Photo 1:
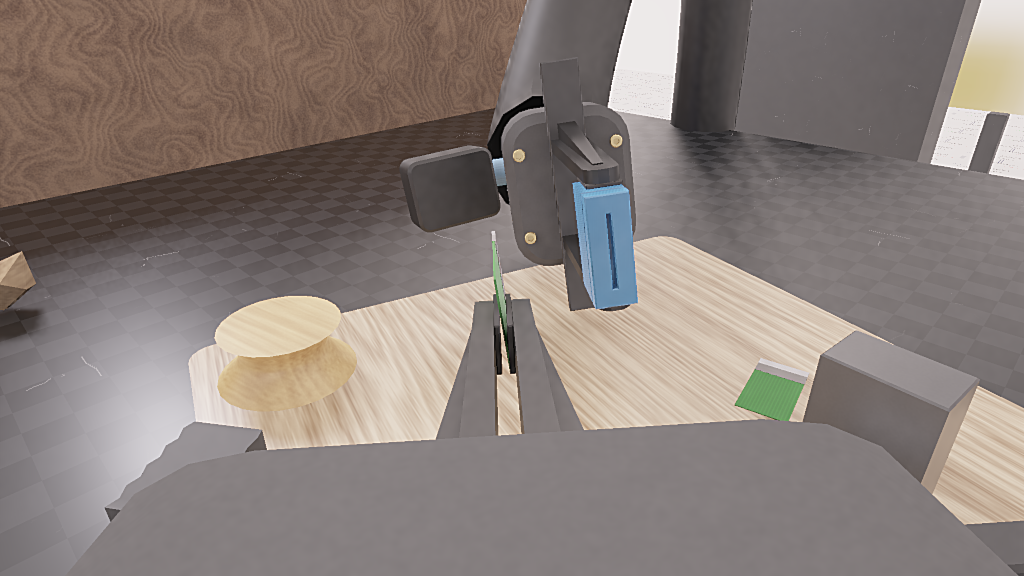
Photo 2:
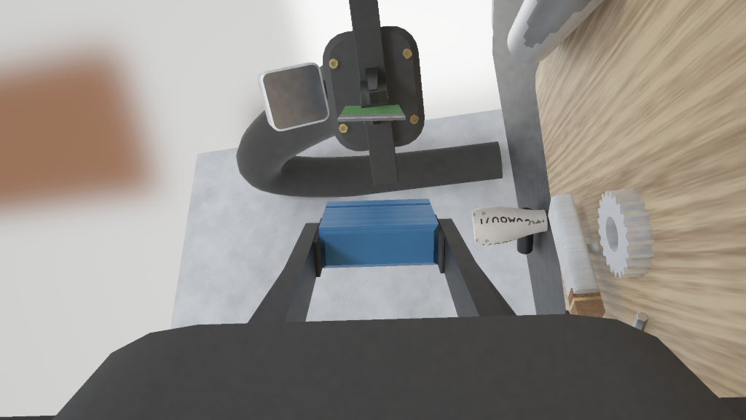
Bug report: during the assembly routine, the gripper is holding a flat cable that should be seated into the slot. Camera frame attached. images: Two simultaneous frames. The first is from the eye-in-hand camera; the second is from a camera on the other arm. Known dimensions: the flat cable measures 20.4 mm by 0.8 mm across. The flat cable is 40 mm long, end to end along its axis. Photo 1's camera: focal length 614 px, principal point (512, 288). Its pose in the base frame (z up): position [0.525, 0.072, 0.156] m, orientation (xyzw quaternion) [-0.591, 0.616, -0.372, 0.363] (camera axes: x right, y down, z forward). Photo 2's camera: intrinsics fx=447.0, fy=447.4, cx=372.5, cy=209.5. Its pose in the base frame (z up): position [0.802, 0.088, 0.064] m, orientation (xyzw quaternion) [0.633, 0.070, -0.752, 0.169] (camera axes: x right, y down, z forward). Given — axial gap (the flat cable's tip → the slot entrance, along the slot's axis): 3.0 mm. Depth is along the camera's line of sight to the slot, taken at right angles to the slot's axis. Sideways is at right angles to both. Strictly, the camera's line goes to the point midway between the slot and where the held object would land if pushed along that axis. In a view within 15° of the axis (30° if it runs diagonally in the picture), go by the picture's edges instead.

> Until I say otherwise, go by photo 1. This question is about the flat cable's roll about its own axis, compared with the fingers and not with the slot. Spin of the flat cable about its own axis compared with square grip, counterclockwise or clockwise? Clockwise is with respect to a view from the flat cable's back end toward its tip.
Counterclockwise
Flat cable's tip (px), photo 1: (499, 268)
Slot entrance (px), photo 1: (612, 252)
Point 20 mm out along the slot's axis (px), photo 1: (628, 275)
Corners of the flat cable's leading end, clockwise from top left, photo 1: (491, 231), (494, 231), (507, 304), (504, 304)
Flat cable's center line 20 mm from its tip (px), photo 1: (501, 294)
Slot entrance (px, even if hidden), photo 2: (378, 217)
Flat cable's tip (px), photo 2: (371, 119)
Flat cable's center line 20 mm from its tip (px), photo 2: (371, 111)
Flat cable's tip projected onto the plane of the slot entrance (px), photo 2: (371, 120)
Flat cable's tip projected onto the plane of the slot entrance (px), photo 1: (499, 265)

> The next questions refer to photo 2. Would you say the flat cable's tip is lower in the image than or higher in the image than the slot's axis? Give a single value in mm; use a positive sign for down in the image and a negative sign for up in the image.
-30.0

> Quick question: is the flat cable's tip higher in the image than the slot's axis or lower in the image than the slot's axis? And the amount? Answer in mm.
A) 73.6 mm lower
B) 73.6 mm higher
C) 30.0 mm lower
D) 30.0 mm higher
D
